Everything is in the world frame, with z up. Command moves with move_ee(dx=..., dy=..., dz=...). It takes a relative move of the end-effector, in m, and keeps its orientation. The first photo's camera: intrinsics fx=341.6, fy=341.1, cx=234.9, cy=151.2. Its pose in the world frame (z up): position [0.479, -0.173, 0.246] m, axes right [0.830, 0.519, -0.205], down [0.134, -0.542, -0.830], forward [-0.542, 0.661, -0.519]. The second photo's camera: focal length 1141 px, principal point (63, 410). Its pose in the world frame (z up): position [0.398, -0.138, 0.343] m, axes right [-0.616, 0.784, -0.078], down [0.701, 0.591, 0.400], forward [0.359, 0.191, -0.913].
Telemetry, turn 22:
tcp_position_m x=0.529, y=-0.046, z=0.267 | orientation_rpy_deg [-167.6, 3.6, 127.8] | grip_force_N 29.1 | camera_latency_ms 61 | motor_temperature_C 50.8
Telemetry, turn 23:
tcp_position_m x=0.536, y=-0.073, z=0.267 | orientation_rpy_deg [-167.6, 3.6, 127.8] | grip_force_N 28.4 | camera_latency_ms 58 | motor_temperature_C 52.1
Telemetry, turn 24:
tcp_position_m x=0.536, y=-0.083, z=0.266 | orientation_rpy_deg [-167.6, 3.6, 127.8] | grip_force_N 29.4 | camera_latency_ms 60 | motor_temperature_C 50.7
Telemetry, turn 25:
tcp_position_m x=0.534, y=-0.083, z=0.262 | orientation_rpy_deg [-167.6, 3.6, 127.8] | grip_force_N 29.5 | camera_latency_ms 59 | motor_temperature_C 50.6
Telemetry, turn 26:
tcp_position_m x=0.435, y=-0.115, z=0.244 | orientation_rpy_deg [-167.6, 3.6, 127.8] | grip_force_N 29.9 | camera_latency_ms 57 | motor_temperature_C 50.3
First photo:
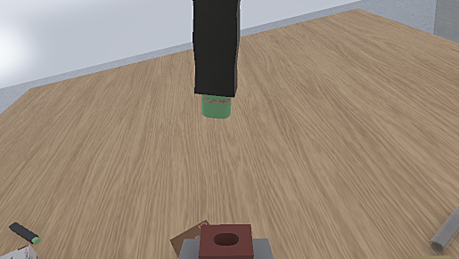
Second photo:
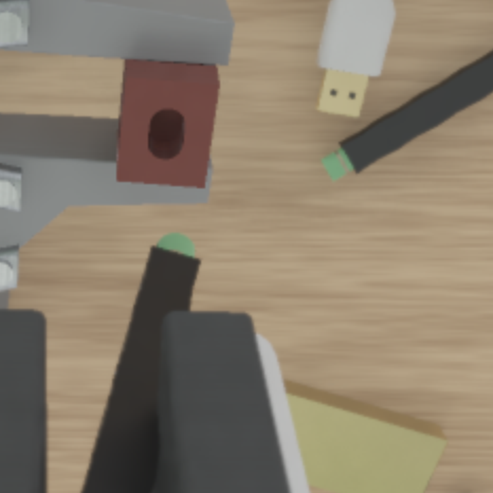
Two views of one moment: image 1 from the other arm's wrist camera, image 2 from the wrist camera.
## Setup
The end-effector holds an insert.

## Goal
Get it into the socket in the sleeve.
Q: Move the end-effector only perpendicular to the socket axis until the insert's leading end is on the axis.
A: move_ee(dx=0.002, dy=0.002, dz=-0.001)

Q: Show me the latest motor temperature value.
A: 50.3 C

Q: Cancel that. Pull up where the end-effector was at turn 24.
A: x=0.536, y=-0.083, z=0.266

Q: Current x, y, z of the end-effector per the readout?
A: x=0.435, y=-0.115, z=0.244
